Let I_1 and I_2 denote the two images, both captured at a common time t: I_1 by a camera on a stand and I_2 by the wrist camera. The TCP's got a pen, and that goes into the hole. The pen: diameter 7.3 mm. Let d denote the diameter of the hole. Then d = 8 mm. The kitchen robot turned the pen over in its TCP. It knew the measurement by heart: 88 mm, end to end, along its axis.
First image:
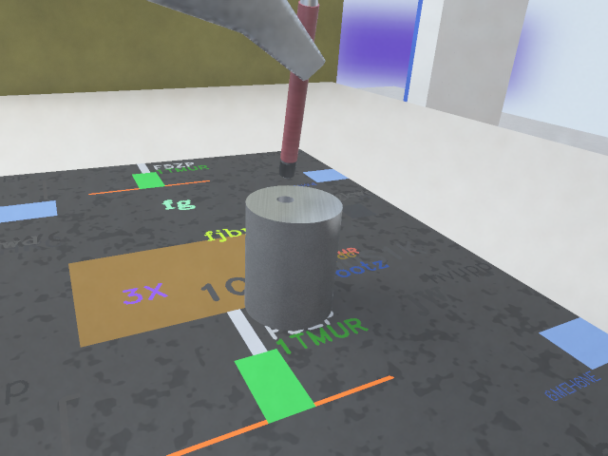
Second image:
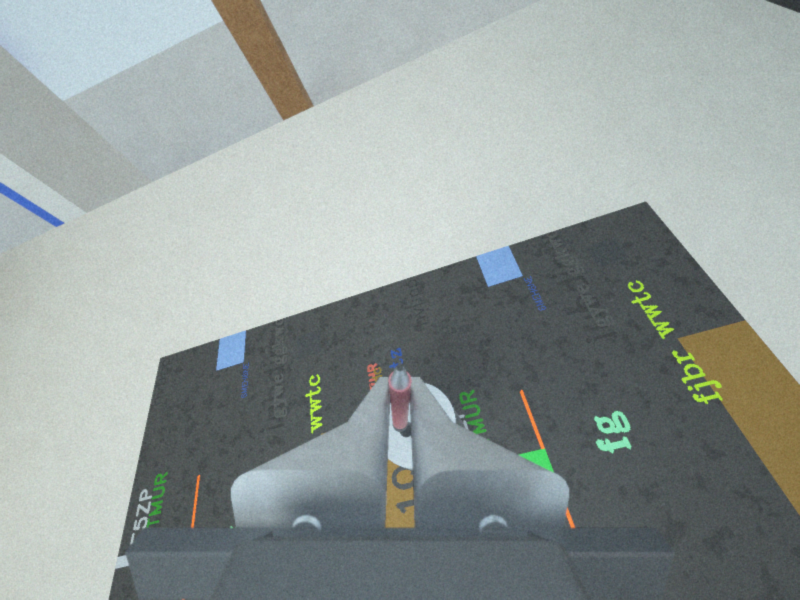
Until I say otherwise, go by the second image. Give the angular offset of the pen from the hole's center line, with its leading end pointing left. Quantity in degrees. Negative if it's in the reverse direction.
16
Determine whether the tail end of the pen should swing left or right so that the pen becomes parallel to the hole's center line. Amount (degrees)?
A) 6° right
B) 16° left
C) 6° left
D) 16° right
B
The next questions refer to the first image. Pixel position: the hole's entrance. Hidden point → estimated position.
(285, 199)
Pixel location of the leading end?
(286, 175)
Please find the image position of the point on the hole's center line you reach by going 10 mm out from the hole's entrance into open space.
(286, 178)
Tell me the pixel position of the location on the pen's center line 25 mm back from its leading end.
(293, 124)
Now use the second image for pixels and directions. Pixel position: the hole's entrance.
(406, 429)
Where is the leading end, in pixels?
(399, 424)
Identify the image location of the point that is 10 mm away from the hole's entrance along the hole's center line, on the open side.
(401, 425)
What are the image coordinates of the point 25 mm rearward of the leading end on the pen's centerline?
(399, 413)
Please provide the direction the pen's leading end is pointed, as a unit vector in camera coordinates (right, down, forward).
[0.00, 0.50, 0.86]
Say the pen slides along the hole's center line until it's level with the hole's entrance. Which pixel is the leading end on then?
(406, 429)
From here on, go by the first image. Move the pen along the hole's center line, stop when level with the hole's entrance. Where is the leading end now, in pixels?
(285, 199)
